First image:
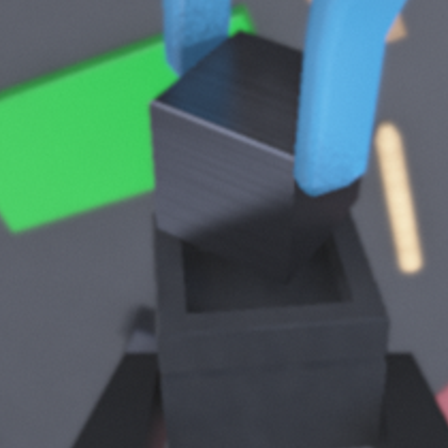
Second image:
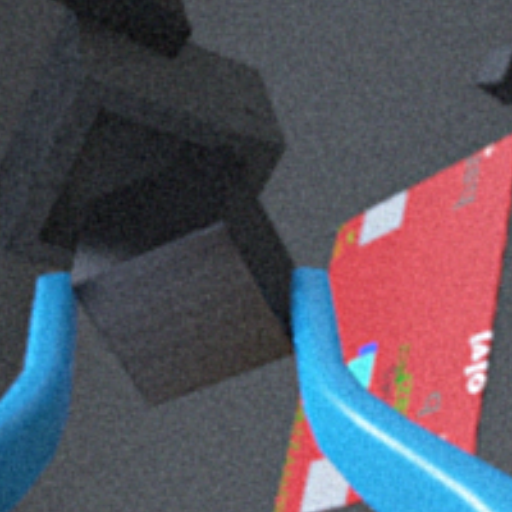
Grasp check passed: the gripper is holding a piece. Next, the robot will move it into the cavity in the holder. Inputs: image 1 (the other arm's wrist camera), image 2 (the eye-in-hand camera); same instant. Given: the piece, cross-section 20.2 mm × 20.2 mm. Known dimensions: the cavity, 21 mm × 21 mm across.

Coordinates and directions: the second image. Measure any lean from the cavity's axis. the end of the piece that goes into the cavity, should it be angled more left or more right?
left
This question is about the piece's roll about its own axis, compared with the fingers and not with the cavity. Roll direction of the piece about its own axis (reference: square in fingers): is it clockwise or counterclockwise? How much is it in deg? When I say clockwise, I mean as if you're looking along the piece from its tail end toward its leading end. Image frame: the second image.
counterclockwise, 26 deg
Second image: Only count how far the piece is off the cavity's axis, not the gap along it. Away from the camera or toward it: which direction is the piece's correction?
Toward the camera.
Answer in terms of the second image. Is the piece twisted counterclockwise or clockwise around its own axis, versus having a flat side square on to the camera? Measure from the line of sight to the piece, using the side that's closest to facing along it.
counterclockwise
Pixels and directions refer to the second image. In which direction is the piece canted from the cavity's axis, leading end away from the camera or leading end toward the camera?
away
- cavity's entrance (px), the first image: [261, 260]
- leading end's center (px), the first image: [259, 215]
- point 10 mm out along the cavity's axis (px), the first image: [261, 194]
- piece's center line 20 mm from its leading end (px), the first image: [265, 89]
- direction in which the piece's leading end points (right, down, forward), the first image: [-0.04, 0.66, 0.75]
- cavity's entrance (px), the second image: [142, 201]
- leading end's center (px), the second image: [193, 232]
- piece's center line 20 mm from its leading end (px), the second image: [186, 319]
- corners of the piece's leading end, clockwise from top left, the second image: [88, 200], [228, 140], [294, 262], [160, 316]
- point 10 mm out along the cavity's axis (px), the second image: [149, 244]
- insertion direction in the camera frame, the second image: [-0.15, -0.57, 0.81]
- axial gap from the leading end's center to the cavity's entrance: 2.5 mm
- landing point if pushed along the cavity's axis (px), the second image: [190, 221]
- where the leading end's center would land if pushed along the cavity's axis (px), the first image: [260, 230]
